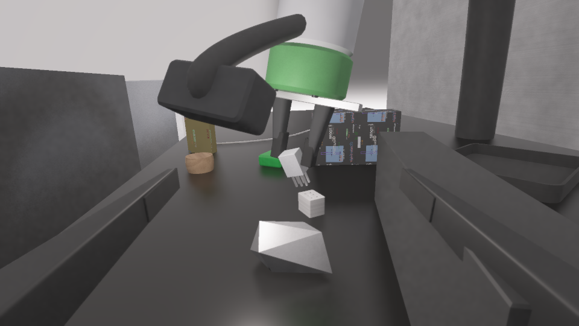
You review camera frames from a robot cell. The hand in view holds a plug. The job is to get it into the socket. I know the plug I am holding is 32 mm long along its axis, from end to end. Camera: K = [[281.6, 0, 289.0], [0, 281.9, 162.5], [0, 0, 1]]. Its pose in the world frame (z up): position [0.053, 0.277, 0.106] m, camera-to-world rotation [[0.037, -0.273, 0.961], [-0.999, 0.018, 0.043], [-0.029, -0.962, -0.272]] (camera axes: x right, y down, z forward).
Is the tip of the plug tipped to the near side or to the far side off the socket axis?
Far side

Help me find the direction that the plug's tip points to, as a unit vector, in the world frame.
[0.12, -0.35, -0.93]

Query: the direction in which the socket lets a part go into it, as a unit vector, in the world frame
[0.00, 0.00, -1.00]

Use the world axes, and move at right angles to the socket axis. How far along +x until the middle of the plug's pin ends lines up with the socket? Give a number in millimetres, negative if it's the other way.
-10.1

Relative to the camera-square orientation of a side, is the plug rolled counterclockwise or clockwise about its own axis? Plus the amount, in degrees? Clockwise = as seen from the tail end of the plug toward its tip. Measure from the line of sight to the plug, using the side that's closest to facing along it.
Unclear from this view: somewhere between 42° clockwise and 7° clockwise. I'd look again from closer, or from another side.

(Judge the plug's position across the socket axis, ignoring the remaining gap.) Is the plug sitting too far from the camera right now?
Yes

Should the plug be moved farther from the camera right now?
No

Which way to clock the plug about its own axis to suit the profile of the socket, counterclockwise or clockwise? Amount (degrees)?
Hard to tell from this view: probably between 62° clockwise and 27° clockwise. I'd look again from closer, or from another side.

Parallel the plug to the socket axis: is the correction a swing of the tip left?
Yes

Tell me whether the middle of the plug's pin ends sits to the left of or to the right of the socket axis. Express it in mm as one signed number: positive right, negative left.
-6.8

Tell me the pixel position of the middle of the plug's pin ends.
[303, 184]

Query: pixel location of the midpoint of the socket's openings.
[311, 194]

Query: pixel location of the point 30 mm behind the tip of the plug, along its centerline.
[289, 154]

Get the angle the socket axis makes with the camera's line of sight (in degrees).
68°

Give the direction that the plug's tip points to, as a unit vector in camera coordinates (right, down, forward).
[0.38, 0.85, 0.35]

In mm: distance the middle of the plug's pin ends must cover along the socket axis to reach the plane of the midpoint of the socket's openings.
5.9 mm

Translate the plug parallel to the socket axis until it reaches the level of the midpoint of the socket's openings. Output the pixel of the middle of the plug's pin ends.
[303, 190]
